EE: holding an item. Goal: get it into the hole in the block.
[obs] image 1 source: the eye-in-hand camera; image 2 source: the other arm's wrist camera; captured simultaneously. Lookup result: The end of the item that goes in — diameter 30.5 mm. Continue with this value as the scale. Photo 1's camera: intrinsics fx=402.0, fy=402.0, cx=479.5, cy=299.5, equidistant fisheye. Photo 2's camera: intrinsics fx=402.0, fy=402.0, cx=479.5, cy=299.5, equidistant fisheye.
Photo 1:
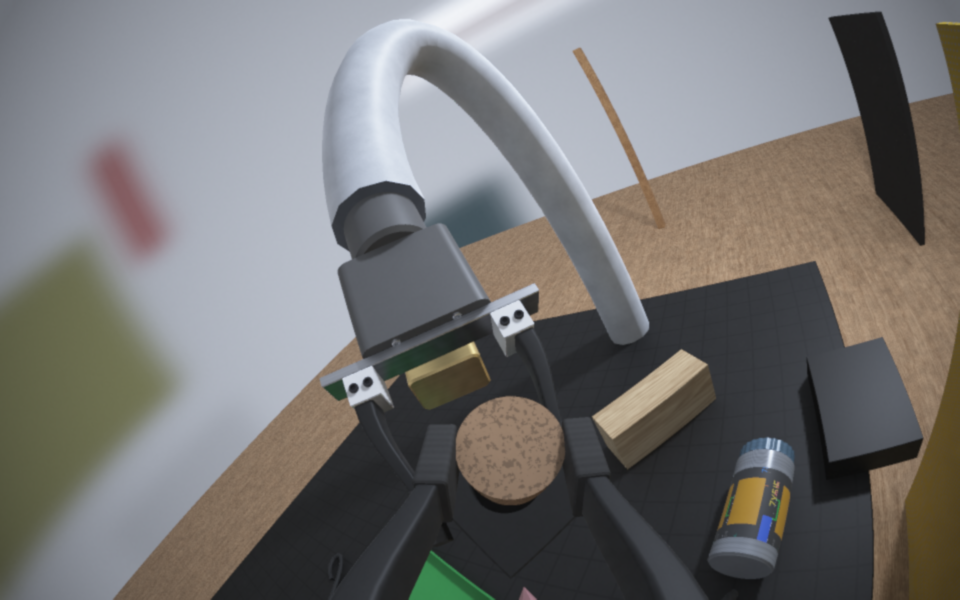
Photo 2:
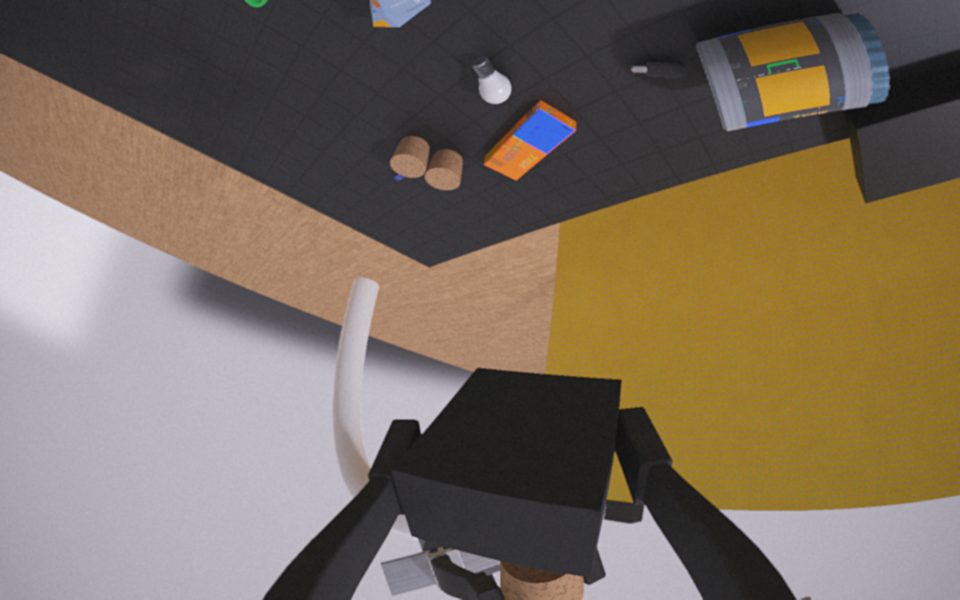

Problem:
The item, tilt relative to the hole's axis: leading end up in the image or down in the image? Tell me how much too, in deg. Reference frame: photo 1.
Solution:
down, 5°

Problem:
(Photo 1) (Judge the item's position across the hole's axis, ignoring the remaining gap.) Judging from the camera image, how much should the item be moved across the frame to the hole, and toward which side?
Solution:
2.9 mm toward the left

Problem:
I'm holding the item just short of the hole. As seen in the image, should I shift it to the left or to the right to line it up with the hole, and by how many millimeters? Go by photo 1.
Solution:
To the left, 2.9 mm
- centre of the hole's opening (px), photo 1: (505, 477)
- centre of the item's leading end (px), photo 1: (511, 466)
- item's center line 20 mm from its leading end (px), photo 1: (510, 450)
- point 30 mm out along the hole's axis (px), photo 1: (502, 465)
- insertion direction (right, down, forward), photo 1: [0.09, 0.55, 0.83]
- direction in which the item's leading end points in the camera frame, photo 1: [0.08, 0.62, 0.78]
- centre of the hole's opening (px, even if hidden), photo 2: (532, 503)
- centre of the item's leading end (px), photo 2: (539, 553)
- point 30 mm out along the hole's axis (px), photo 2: (533, 558)
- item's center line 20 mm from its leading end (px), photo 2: (541, 584)
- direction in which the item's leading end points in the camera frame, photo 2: [-0.13, -0.97, -0.22]
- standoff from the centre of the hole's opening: 29.3 mm
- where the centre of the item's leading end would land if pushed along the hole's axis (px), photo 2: (540, 499)
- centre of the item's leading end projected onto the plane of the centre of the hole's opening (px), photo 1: (512, 478)
